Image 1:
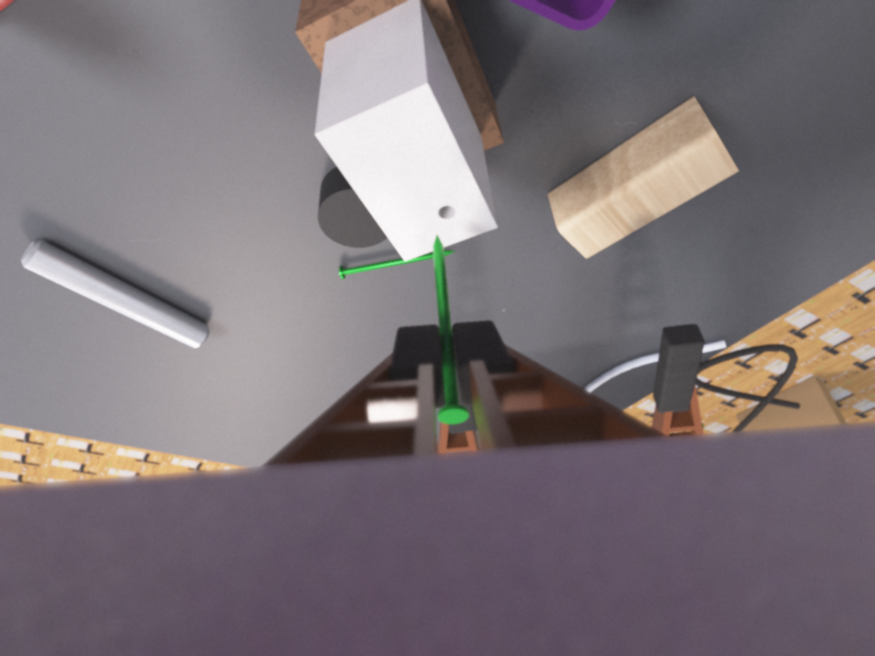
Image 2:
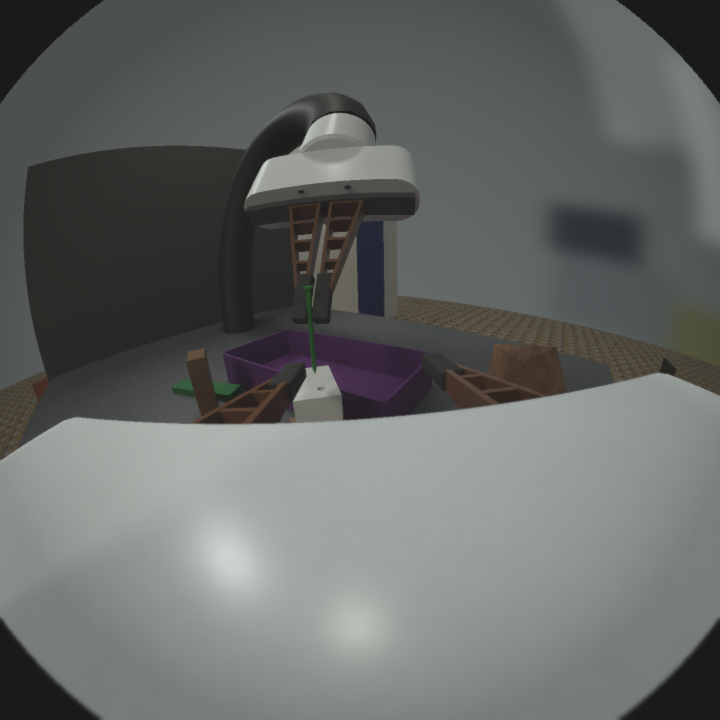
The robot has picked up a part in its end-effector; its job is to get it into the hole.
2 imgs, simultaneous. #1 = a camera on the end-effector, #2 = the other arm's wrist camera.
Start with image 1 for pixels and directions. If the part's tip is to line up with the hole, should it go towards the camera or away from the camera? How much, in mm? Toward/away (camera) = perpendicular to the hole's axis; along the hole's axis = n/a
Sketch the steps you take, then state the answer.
Image 1: tip at (437,234), hole at (446,212)
Image 2: tip at (315,374), hole at (320,388)
Let g be the gap along the axis, d the offset away from image 1's camera, and s the offset to the right in image 1
s ≈ -3.1 mm
In image 1 it looks 5.4 mm out along the axis: 0.66 g + 0.75 d + 0.01 s = 5.4
In image 2 it looks 9.1 mm out along the axis: 0.89 g - 0.44 d - 0.11 s = 9.1
Solving: g = 9.4 mm, d = -1.0 mm
Final answer: Away, 1.0 mm
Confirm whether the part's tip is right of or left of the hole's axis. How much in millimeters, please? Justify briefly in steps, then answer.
Tip at (437,234), hole at (446,212)
Gap along the axis ≈ 9.3 mm
Pushed straight in, it lands at (434,210)
Its miss has a component of 11.6 px left
Scale that way ≈ 3.72 px/mm
Offset = 11.6 / 3.72 = 3.1 mm
Final answer: Left, 3.1 mm
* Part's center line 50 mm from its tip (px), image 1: (452,403)
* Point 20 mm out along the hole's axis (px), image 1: (452,266)
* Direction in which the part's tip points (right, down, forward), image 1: [-0.06, -0.79, 0.61]
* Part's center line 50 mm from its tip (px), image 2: (308,291)
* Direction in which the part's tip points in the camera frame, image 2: [0.02, 0.93, 0.37]
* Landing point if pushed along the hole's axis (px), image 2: (316,387)
